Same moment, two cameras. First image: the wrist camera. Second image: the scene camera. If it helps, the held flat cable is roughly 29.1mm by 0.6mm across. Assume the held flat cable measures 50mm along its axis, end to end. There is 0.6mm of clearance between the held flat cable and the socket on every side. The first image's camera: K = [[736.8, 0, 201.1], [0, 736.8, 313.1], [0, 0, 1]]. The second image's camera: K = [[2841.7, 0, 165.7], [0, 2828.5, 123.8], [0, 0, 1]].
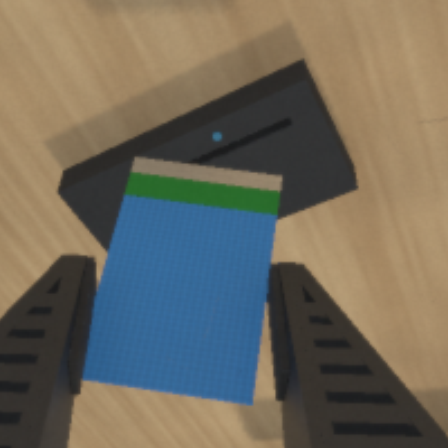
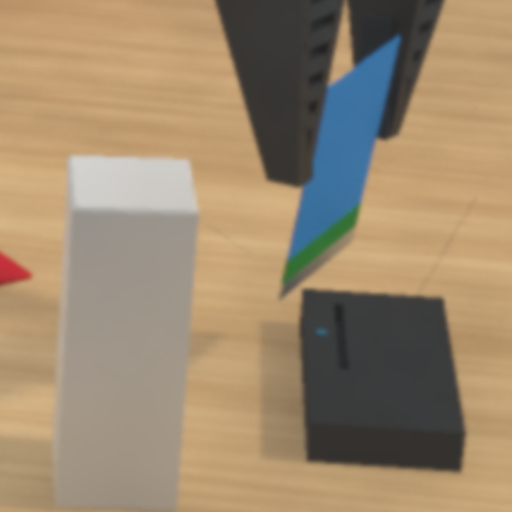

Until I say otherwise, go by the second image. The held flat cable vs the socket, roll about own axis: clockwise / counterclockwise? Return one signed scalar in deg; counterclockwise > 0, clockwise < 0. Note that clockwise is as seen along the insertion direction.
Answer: -31
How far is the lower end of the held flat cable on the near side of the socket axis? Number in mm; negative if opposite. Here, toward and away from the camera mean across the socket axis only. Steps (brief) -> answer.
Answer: The second image: tip at (315, 270), socket at (340, 334)
The first image: tip at (208, 167), socket at (225, 149)
Let g be the gap along the axis, d the offset away from the second image's camera, and s the offset to the right in the second image
s ≈ -6.3 mm
In the second image it looks 12.5 mm out along the axis: 0.9 g + 0.43 d = 12.5
In the first image it looks -3.3 mm across the axis (right is positive): 0.91 d + 0.42 s = -3.3
Solving: g = 14.2 mm, d = -0.7 mm
So: +0.7
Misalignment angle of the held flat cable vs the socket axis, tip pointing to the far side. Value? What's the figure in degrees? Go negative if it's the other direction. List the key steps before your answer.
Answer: If it were straight, the held flat cable would be seen about 66° from end-on
It's seen about 56° from end-on
Its rear end leans 66 - 56 = 10° to the near side, so its tip points to the far side
So: +10
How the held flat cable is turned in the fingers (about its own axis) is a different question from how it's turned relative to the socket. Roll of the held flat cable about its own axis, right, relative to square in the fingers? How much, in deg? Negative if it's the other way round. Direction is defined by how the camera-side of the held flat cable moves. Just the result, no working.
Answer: +1
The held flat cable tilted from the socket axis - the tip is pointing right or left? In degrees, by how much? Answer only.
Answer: Left, 6 degrees
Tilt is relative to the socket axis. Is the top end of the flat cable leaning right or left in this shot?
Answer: Right.
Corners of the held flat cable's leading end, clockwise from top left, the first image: (138, 157), (279, 175), (278, 177), (138, 159)
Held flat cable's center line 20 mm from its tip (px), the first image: (191, 246)
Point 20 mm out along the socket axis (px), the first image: (223, 208)
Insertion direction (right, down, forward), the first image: [0.04, -0.73, 0.69]
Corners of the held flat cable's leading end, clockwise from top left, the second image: (278, 298), (348, 241), (351, 242), (281, 299)
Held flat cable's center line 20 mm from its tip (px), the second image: (334, 188)
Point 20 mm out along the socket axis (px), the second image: (349, 245)
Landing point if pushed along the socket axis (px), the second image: (309, 333)
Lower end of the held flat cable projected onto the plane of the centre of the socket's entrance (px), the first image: (210, 127)
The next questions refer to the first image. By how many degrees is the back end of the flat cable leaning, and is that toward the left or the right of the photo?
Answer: 6°, toward the left.
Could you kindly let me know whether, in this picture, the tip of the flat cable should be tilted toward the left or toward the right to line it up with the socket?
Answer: The tip should be tilted toward the left.
